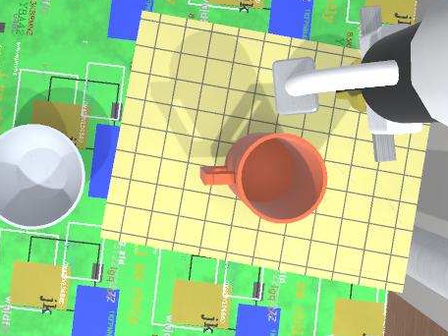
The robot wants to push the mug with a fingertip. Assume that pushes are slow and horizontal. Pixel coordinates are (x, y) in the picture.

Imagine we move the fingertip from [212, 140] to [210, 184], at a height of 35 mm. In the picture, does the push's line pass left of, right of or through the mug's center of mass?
Left of it

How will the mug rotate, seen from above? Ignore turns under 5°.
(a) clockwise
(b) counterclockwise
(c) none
b
